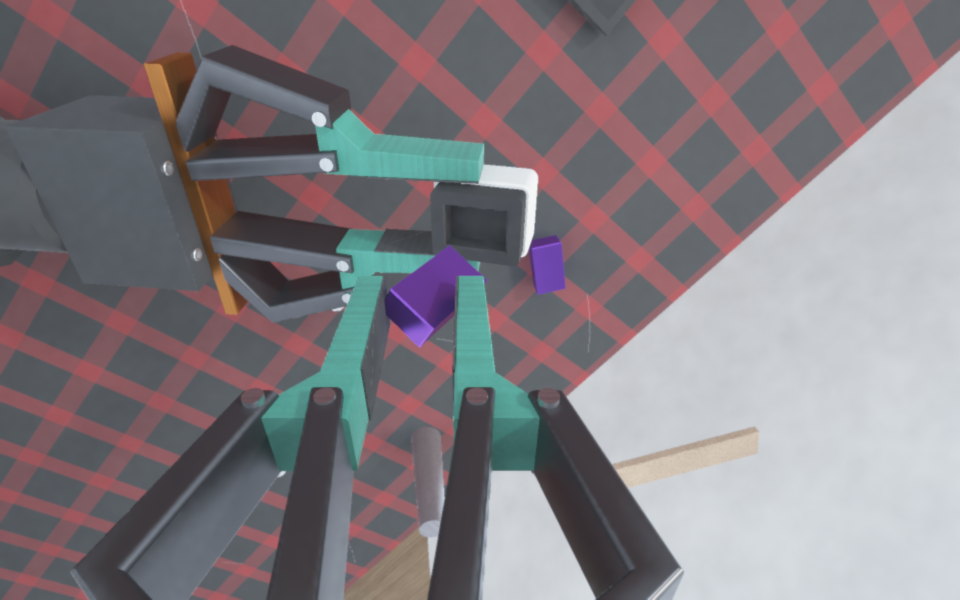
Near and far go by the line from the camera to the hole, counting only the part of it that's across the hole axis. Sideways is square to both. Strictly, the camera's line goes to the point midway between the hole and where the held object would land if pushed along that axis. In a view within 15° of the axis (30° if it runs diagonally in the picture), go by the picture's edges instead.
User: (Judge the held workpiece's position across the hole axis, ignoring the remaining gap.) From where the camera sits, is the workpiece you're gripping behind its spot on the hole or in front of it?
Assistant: Behind
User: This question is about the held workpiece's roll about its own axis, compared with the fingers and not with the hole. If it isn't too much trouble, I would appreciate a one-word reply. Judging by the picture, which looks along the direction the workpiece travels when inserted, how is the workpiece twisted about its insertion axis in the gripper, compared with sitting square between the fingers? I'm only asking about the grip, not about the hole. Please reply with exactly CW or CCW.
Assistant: CW
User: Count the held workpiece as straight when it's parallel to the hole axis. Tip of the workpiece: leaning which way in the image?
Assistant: Right
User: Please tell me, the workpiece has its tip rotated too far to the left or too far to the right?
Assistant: Too far to the right.
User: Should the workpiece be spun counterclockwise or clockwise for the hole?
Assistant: Counterclockwise
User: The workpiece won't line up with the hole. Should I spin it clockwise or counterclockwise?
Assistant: Spin it 30° counterclockwise.
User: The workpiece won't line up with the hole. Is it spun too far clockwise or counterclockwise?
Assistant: It's spun 30° too far clockwise.
